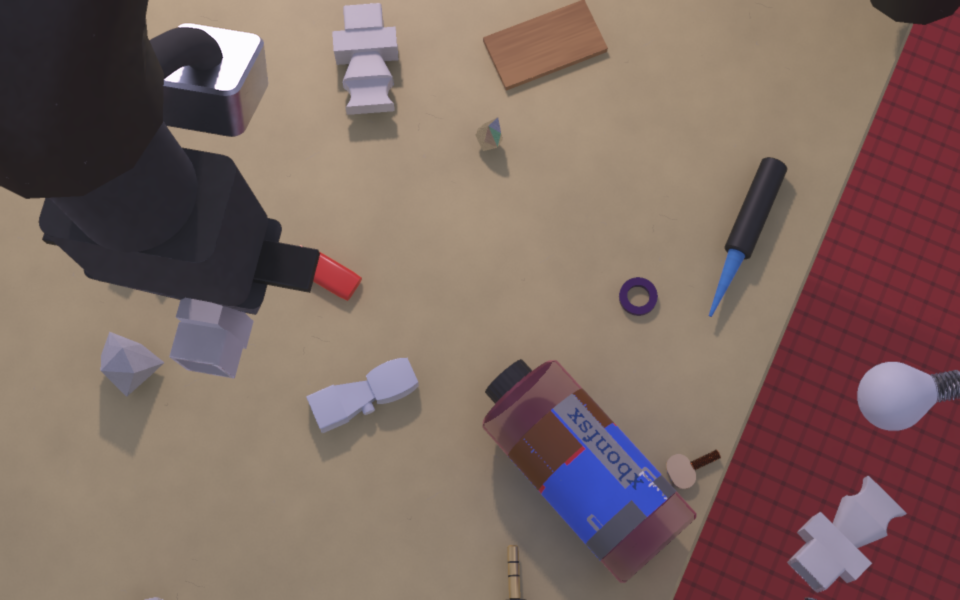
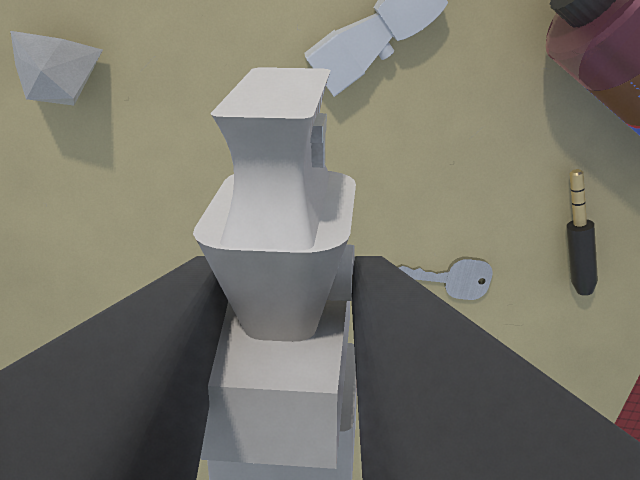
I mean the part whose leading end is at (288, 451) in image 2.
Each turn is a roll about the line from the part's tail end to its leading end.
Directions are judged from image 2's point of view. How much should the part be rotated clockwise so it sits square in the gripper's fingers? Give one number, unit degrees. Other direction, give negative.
-5
